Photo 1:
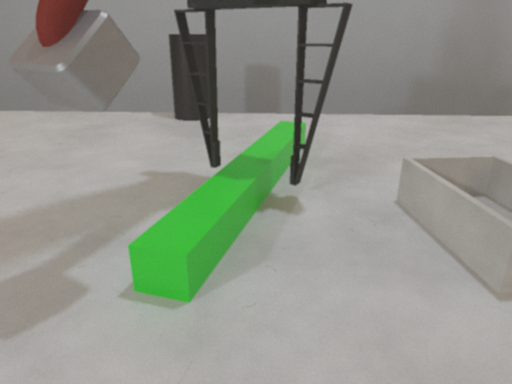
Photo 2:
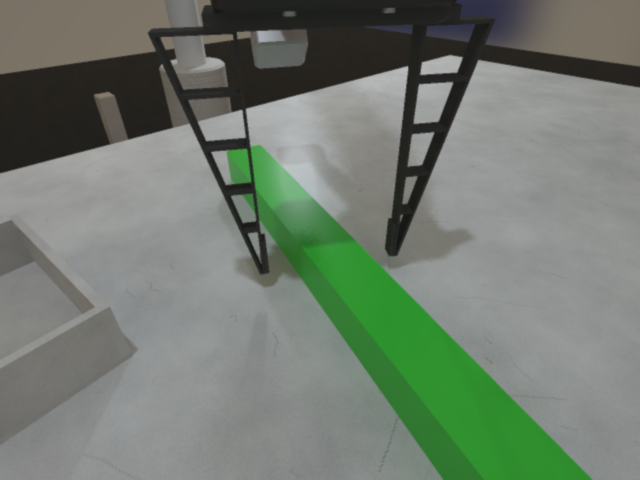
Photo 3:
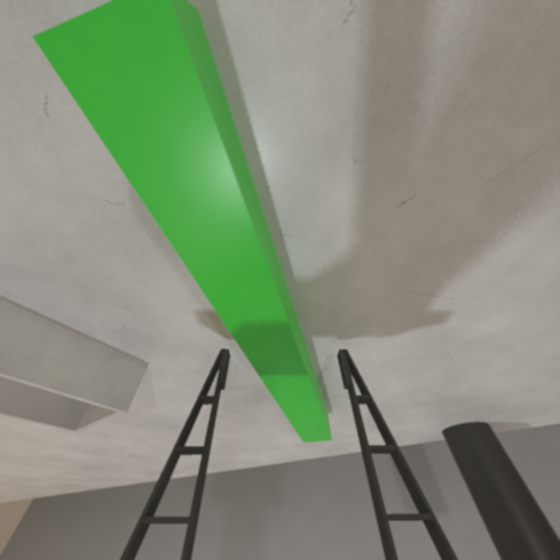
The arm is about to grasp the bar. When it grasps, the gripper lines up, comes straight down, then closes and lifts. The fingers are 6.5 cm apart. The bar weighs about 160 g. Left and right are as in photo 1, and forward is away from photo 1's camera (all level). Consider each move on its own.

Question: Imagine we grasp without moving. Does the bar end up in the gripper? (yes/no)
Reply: yes

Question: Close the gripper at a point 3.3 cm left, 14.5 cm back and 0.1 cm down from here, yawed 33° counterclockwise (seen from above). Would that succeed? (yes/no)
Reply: no

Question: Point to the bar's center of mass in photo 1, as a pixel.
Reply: (254, 173)

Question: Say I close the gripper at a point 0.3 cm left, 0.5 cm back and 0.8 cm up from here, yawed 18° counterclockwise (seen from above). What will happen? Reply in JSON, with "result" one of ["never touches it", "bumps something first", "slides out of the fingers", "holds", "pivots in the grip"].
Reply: {"result": "holds"}

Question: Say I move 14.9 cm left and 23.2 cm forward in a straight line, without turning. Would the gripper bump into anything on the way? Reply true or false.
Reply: true

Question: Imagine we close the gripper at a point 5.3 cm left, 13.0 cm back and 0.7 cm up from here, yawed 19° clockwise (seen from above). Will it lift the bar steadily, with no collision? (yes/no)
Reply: no
